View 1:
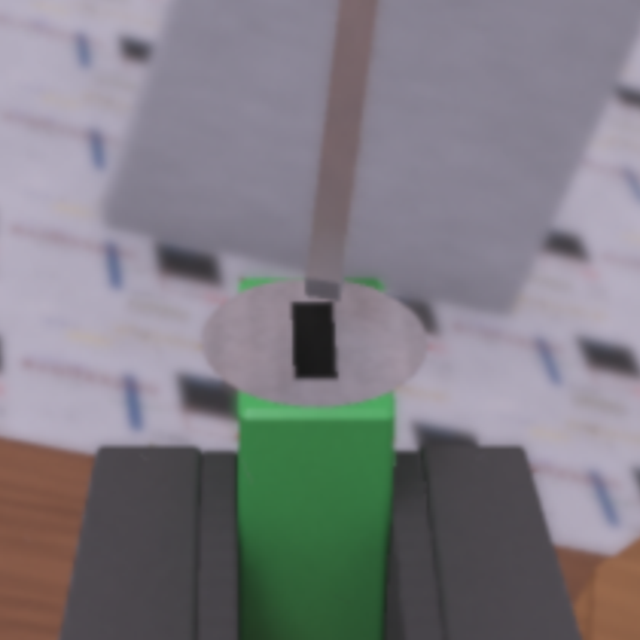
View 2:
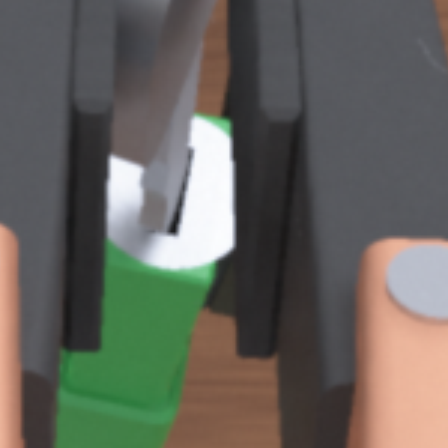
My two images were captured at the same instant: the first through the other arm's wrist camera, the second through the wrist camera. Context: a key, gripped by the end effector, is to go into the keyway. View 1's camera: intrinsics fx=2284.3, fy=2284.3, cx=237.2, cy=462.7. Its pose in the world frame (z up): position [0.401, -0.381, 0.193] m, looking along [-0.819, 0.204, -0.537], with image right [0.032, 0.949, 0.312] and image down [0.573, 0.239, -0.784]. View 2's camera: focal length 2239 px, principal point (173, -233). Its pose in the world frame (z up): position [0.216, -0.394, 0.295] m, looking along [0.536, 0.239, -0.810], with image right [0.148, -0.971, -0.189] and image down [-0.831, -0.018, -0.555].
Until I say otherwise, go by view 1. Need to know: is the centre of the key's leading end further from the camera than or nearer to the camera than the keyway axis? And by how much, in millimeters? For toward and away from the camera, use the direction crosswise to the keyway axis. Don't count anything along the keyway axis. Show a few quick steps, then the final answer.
View 1: tip at (325, 288), keyway at (314, 340)
View 2: tip at (158, 217), keyway at (171, 189)
Let g be the gap along the axis, d the offset away from view 1's camera, and s the offset to the right in view 1
s ≈ 0.6 mm
In view 1 it looks 3.2 mm out along the axis: 0.83 g + 0.56 d = 3.2
In view 2 it looks -2.5 mm out along the axis: 0.41 g - 0.91 d - 0.07 s = -2.5
Solving: g = 1.6 mm, d = 3.4 mm
So: 3.4 mm further
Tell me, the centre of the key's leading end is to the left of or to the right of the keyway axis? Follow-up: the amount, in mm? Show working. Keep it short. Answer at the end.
Tip at (325, 288), keyway at (314, 340)
Gap along the axis ≈ 1.5 mm
Pushed straight in, it lands at (324, 309)
Its miss has a component of 9.8 px to the right
Scale that way ≈ 16.6 px/mm
Offset = 9.8 / 16.6 = 0.6 mm
So: 0.6 mm right
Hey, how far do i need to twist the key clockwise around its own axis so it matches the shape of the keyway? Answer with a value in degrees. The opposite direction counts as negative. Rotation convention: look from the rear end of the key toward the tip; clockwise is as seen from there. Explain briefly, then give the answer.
Across its tip, its midline runs from (308, 285) to (342, 291)
Matched to the keyway, that would run from (307, 287) to (342, 289)
So it's rolled about 9° clockwise
So: -9
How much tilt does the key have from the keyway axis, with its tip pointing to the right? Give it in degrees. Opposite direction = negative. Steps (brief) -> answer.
Tip at (325, 288)
10 mm back along its center line: (343, 143)
If it were straight, that would be at (329, 142)
The difference has a component of 14.7 px to the right
At about 17.32 px/mm, that's 14.7 / 17.32 = 0.8 mm
Its rear end leans asin(0.8 / 10) = 5° that way, so its tip points to the left
So: -5
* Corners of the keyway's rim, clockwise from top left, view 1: (291, 303), (333, 303), (337, 379), (293, 379)
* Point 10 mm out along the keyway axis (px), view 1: (317, 195)
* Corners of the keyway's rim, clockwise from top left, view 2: (165, 141), (195, 147), (178, 238), (147, 231)
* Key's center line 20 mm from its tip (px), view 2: (169, 105)
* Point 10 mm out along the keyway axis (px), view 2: (188, 138)
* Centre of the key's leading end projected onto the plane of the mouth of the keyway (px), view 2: (155, 224)
